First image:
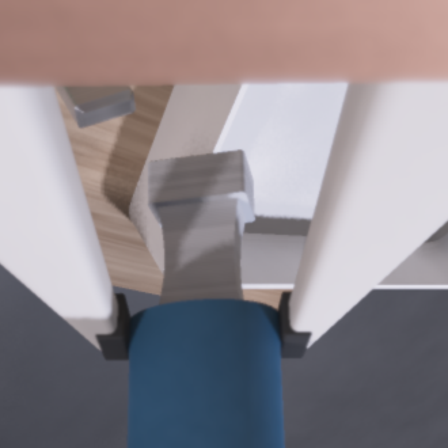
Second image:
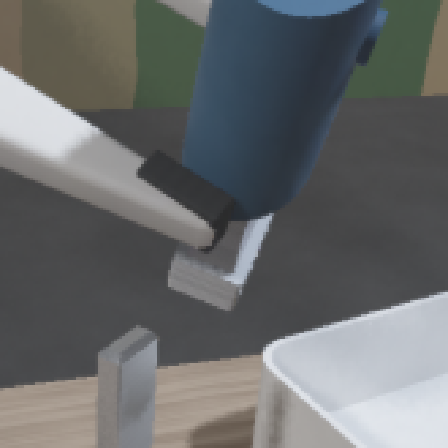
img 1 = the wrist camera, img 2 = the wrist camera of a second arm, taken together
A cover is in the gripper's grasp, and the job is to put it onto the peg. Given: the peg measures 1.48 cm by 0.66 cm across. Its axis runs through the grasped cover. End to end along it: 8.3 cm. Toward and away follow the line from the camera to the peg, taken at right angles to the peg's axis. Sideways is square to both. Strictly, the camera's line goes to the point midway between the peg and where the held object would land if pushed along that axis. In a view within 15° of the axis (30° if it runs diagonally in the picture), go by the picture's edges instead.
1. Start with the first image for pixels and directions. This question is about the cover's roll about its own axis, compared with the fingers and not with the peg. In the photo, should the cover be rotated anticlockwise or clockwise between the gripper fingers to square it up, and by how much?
It should be rotated 12° clockwise between the fingers.
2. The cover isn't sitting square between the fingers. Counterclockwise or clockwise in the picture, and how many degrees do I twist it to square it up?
Clockwise, 12°
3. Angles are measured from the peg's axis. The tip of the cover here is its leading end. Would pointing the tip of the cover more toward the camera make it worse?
Yes
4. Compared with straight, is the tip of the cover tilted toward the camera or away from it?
The tip is tilted 11° toward the camera.
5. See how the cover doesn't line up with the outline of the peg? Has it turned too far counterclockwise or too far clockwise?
counterclockwise
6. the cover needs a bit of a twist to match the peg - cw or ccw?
cw
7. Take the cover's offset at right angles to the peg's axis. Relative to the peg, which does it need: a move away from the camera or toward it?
toward
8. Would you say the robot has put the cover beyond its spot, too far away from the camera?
Yes
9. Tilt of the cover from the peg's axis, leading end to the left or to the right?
right
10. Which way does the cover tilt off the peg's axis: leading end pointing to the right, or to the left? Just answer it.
right
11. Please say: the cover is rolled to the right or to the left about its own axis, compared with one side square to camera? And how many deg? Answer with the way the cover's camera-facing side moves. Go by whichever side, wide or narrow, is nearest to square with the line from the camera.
left, 12°
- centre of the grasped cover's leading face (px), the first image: (201, 170)
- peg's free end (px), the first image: (107, 112)
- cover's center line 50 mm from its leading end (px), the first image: (204, 371)
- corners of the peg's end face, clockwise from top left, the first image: (81, 112), (131, 97), (133, 112), (84, 127)
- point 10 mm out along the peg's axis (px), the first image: (122, 135)
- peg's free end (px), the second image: (128, 339)
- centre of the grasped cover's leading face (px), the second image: (217, 257)
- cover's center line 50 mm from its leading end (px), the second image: (265, 97)
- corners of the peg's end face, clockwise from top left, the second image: (103, 348), (137, 324), (153, 330), (119, 355)
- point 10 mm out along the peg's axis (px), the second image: (129, 298)
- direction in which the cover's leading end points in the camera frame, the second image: [-0.10, 0.46, 0.88]
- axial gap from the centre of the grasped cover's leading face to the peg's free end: 17.0 mm
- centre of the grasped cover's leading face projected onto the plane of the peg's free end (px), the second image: (212, 325)
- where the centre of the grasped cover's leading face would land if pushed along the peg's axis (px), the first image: (174, 132)
